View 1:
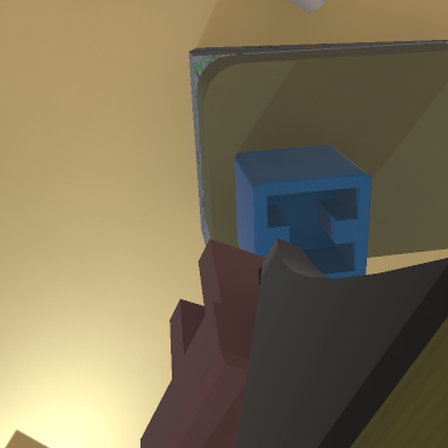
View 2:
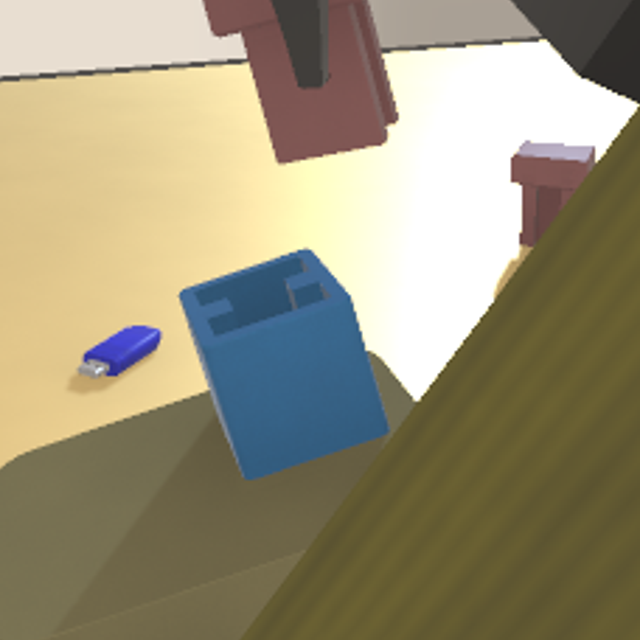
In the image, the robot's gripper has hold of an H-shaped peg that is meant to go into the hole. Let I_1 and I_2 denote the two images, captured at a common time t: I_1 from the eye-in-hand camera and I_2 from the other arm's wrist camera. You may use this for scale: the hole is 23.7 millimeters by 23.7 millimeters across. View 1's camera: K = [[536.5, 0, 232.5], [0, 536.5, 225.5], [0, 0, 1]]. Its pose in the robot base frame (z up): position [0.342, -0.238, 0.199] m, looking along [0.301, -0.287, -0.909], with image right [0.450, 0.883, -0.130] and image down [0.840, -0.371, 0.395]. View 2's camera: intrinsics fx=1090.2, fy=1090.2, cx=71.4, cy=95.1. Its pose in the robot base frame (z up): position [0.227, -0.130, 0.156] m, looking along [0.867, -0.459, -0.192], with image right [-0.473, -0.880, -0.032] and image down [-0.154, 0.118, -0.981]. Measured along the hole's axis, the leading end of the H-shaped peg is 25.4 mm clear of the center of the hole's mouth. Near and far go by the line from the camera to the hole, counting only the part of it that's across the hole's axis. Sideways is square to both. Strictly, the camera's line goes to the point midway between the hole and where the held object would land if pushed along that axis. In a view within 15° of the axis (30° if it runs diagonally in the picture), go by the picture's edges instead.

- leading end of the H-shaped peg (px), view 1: (235, 295)
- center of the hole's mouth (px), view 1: (312, 235)
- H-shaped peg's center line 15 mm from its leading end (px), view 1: (246, 342)
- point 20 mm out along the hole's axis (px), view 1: (339, 270)
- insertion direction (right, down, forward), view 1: [-0.16, -0.38, 0.91]
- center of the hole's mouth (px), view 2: (259, 294)
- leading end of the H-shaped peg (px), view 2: (339, 140)
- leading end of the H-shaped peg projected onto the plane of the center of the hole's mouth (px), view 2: (372, 256)
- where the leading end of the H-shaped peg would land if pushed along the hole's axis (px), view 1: (219, 244)
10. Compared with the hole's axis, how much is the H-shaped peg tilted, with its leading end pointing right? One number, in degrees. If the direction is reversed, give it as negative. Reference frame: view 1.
4
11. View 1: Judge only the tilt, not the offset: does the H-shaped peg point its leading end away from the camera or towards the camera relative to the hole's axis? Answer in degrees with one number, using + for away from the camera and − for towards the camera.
-4
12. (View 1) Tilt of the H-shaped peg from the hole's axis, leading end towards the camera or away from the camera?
towards
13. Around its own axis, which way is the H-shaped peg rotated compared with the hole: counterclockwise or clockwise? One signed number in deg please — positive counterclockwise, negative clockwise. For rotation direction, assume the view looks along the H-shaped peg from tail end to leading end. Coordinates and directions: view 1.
-27
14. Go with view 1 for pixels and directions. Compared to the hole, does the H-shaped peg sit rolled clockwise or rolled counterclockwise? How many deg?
clockwise, 27 degrees
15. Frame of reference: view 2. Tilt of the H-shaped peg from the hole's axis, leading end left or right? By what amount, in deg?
left, 1 degree
